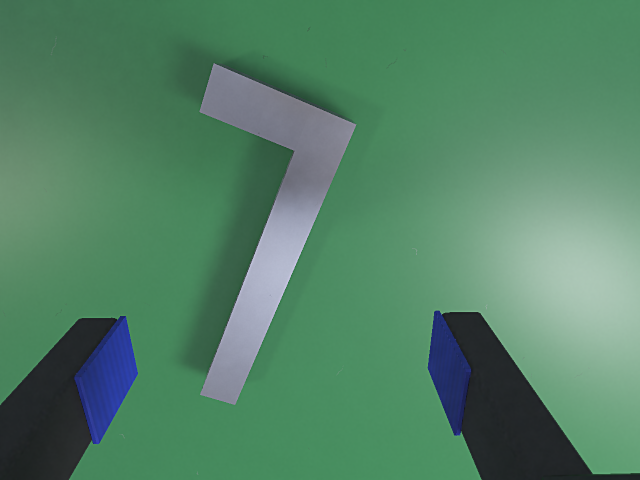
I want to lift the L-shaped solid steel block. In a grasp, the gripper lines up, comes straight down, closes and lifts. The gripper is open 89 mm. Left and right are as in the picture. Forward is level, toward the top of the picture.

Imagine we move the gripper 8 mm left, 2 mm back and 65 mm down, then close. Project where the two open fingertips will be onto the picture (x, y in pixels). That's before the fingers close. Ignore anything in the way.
(172, 258) and (372, 255)

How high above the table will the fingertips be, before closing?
11 mm

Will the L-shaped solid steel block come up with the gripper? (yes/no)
yes
